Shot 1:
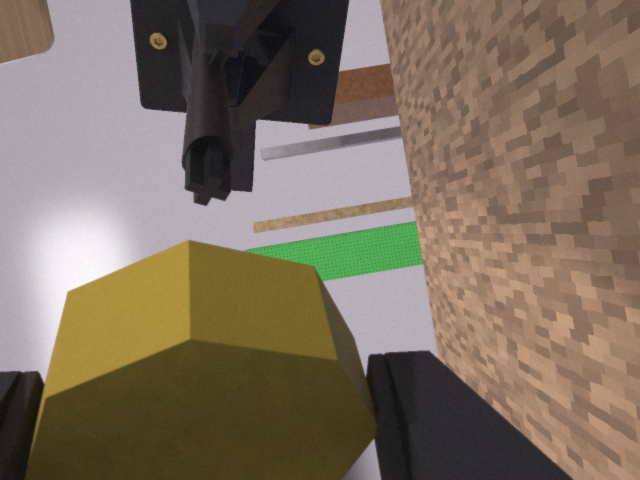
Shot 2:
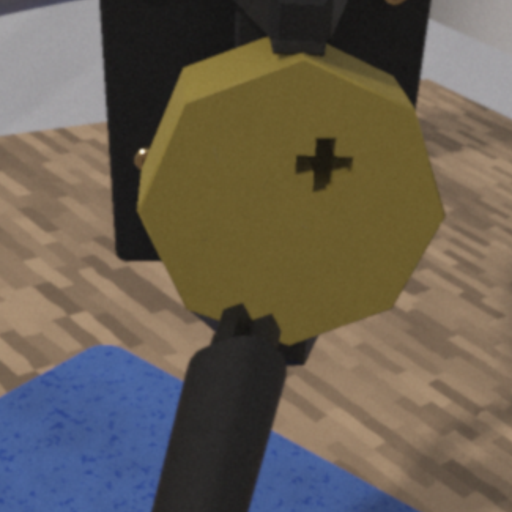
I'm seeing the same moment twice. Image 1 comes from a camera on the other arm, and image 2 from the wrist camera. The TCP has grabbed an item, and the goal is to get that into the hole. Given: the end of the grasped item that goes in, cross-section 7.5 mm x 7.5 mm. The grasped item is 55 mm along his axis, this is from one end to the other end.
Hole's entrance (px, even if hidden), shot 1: (158, 375)
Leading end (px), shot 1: (208, 191)
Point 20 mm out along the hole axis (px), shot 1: (161, 281)
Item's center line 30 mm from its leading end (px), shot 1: (207, 83)
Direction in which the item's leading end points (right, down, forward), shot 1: [0.12, 0.77, -0.62]
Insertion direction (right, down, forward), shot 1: [0.18, 0.63, -0.75]
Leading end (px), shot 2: (247, 330)
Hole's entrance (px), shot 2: (324, 165)
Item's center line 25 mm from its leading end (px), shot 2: (209, 477)
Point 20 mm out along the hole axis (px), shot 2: (345, 226)
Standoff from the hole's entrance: 29 mm
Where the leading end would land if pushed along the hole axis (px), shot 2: (236, 226)
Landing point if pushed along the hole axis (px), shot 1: (215, 312)
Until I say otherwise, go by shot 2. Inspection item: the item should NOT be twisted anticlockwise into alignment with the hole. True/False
True
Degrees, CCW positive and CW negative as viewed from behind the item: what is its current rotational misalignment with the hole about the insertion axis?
27°
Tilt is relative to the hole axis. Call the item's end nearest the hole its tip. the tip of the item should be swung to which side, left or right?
left
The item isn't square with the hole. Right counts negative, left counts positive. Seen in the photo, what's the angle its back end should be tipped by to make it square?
-12°
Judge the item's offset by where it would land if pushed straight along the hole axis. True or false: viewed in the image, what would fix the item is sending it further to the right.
True
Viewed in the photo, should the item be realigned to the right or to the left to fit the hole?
Right
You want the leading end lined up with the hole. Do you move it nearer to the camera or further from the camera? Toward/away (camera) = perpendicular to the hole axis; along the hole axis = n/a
Nearer
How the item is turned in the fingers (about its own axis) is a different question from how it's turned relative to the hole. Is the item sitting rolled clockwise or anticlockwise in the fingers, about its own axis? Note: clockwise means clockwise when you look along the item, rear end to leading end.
Anticlockwise
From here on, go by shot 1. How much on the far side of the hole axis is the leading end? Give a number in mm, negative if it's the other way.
-13
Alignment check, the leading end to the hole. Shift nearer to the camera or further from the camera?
Further
